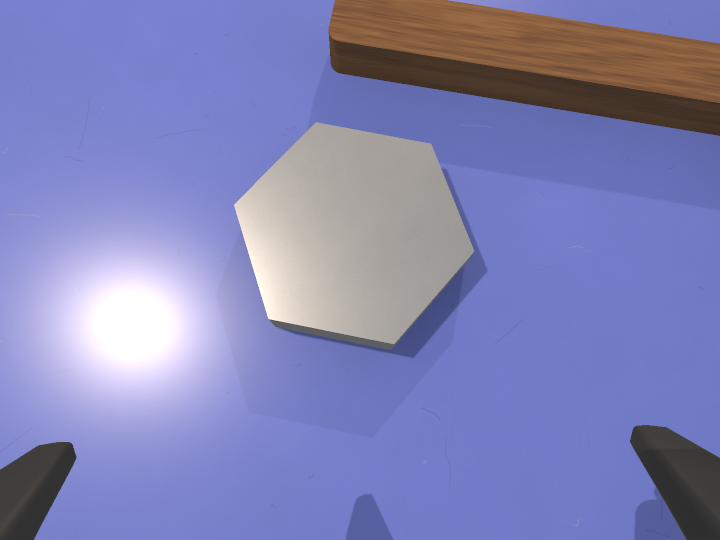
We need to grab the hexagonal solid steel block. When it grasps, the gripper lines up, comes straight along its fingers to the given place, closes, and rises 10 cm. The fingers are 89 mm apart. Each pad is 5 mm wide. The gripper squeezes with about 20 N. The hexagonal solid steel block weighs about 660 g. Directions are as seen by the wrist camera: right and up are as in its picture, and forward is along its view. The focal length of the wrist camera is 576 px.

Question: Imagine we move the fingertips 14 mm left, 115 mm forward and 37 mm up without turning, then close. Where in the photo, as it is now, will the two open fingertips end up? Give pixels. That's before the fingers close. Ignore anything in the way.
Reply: [195, 246] and [443, 241]

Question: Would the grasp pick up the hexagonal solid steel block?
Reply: No

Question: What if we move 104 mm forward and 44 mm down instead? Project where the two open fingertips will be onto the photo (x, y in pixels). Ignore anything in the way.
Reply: [226, 484] and [487, 476]

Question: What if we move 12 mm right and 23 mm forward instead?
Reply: [193, 415] and [639, 402]

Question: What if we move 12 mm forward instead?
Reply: [107, 430] and [600, 416]
